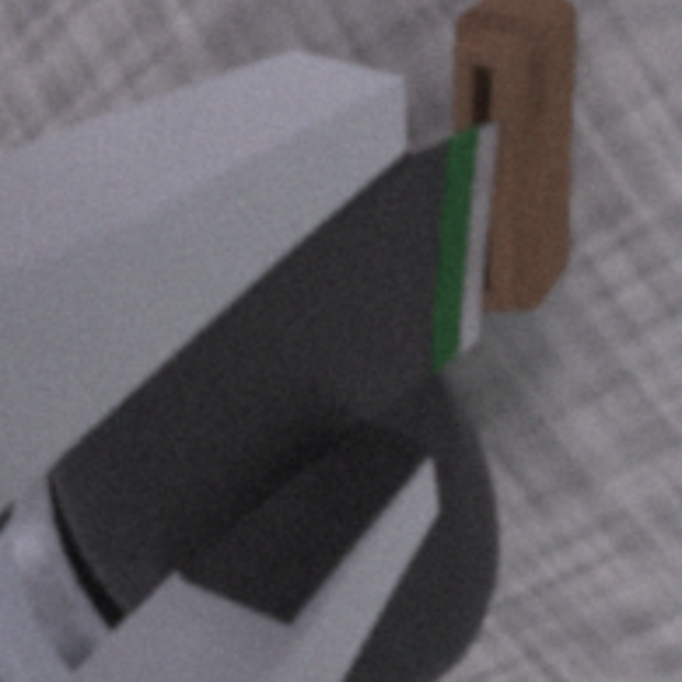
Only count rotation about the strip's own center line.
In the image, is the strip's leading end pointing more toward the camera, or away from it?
away
